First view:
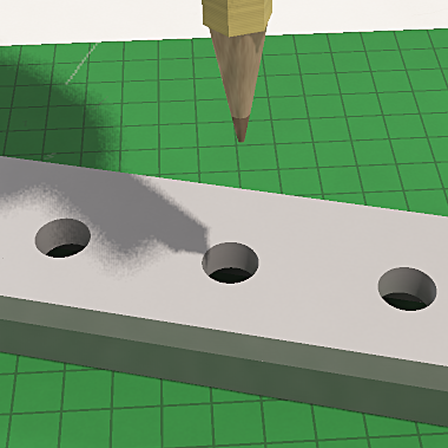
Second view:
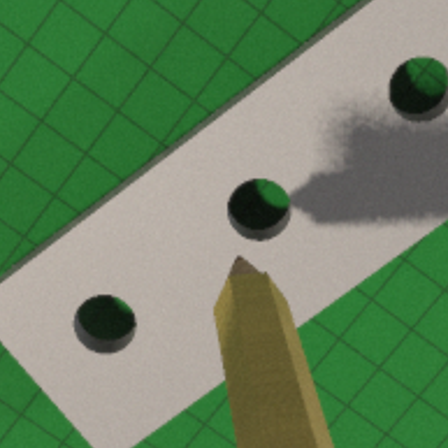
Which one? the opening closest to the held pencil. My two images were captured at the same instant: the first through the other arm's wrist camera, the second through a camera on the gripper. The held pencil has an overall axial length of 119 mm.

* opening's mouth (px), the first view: [230, 262]
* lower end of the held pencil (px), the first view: [241, 140]
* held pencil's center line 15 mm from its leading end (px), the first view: [238, 57]
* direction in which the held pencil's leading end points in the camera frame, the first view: [0.03, 0.69, 0.73]
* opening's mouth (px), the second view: [259, 209]
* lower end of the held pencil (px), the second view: [239, 259]
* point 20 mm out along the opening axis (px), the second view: [262, 241]
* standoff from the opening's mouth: 32 mm
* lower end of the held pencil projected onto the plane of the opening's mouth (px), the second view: [236, 206]
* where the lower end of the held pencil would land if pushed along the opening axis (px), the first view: [241, 275]

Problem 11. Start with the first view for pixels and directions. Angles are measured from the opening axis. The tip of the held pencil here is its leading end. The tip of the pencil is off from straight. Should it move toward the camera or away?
away

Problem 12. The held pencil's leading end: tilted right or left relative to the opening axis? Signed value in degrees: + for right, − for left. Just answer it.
+1

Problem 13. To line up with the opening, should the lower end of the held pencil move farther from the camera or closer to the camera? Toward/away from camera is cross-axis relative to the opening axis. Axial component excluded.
farther

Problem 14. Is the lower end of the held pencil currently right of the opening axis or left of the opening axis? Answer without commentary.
right

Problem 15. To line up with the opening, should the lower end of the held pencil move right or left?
left
